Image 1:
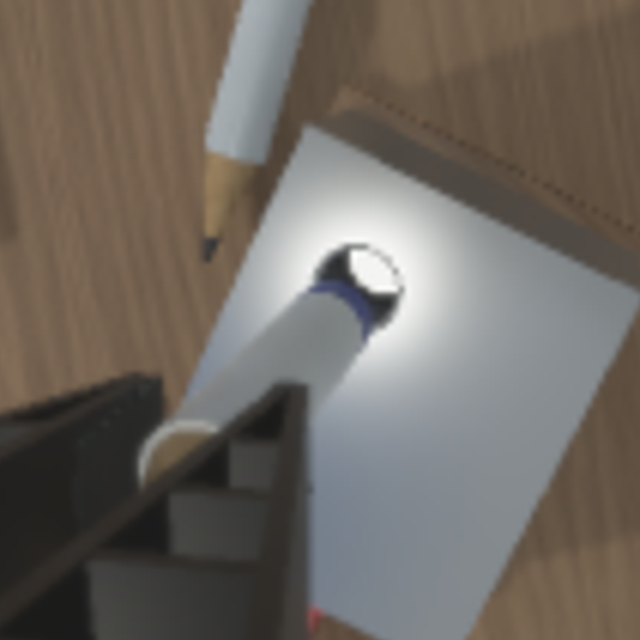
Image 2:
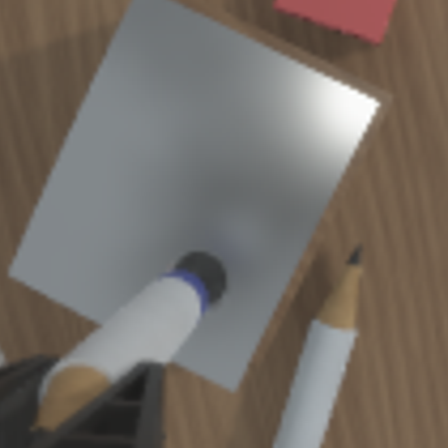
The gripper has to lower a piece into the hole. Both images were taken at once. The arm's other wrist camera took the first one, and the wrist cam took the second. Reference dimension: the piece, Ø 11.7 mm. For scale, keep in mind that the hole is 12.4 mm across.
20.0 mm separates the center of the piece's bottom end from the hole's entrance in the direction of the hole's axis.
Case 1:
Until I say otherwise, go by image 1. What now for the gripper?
It's lined up and straight, so push it straight in.
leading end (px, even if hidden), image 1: x=333, y=320
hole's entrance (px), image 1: x=356, y=290
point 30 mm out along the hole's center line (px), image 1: x=316, y=335
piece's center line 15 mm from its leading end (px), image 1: x=310, y=345
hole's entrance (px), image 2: x=198, y=280
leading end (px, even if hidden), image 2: x=179, y=298
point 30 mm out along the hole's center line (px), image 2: x=170, y=310
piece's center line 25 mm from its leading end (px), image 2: x=151, y=327
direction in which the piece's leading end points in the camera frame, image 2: [-0.01, -0.09, 1.00]
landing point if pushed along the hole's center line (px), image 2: x=197, y=279
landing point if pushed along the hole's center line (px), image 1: x=358, y=291
